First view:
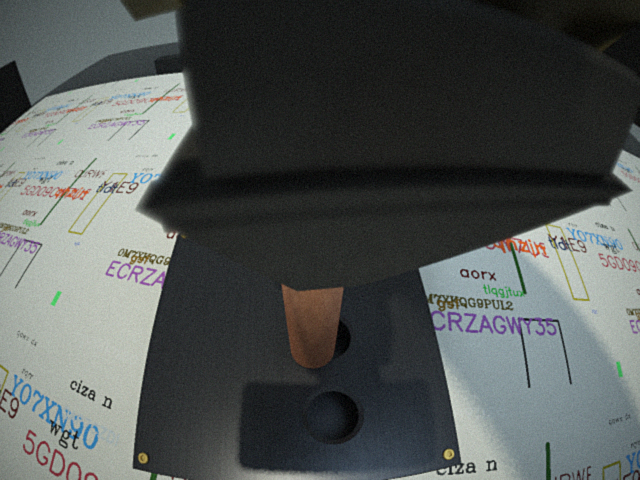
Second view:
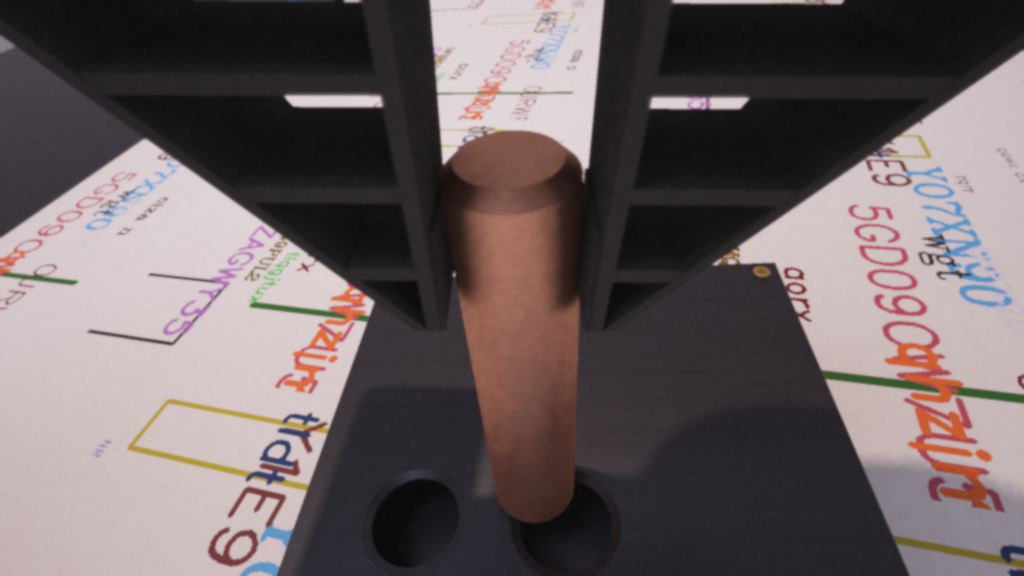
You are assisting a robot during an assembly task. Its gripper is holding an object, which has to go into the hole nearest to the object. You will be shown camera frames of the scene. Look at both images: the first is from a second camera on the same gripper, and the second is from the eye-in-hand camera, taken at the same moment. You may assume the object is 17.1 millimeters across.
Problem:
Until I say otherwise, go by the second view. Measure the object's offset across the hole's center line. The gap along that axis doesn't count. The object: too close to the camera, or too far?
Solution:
Too far
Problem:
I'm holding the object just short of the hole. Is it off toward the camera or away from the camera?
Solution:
It's off away from the camera.
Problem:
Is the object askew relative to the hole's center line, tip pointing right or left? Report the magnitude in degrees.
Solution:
left, 3 deg
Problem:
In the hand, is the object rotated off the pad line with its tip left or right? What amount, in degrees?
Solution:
right, 4 deg
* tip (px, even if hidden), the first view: (312, 350)
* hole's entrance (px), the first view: (327, 336)
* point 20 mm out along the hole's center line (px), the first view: (330, 315)
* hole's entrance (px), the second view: (565, 521)
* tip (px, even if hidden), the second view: (534, 487)
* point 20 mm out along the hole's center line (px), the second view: (559, 476)
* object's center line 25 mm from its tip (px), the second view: (529, 425)
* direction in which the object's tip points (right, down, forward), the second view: [0.07, 0.72, 0.69]
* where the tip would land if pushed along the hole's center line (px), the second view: (535, 491)
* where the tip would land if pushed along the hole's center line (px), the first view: (312, 351)
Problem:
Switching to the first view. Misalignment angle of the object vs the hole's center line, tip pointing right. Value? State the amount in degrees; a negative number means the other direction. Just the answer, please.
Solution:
1
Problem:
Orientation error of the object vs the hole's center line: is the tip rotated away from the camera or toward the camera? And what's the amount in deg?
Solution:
toward, 3 deg
